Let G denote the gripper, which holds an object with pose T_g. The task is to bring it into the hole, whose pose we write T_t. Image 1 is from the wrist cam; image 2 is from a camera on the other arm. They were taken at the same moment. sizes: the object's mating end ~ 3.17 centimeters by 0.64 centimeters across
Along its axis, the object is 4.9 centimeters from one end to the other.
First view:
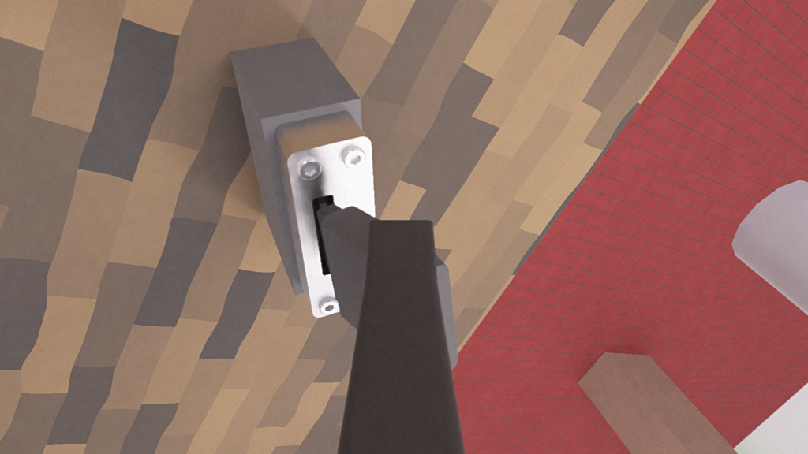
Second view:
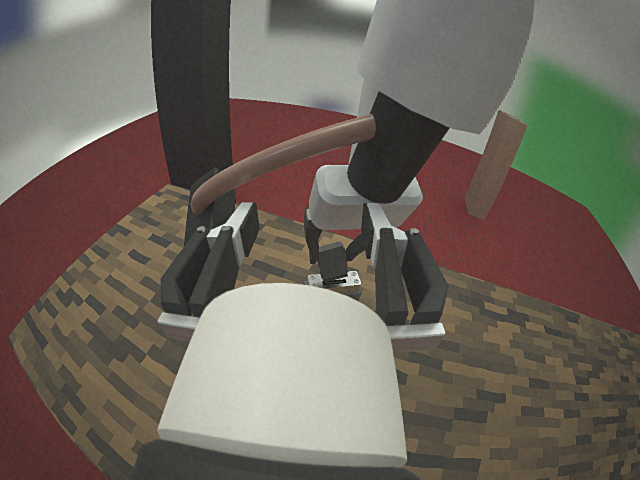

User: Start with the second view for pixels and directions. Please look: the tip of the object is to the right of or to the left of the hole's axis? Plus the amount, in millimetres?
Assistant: 0.0 mm
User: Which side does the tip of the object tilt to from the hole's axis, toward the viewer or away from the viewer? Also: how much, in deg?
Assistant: Toward, 6°
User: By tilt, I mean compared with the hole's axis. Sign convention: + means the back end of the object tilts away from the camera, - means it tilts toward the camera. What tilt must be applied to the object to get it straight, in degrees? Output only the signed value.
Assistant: -6
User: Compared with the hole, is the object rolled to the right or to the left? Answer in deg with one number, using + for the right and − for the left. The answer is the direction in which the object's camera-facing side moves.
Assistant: -1
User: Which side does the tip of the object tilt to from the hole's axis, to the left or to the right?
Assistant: Right
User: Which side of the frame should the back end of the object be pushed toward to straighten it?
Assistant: Right
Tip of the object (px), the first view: (335, 253)
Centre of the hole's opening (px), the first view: (327, 237)
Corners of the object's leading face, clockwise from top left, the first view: (315, 210), (335, 202), (353, 293), (335, 301)
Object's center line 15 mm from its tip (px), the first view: (361, 272)
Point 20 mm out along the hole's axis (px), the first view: (348, 280)
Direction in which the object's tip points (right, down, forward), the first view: [-0.57, -0.32, 0.76]
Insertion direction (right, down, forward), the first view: [-0.39, -0.60, 0.70]
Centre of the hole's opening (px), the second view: (334, 282)
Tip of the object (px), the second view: (335, 278)
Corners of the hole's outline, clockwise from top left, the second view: (321, 281), (345, 278), (346, 282), (323, 285)
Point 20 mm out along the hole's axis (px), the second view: (337, 272)
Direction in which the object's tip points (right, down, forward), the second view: [0.20, 0.83, 0.51]
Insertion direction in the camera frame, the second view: [-0.09, 0.74, 0.67]
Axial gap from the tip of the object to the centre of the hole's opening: 8.0 mm
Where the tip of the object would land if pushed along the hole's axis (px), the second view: (334, 282)
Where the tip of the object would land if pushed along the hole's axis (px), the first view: (327, 237)
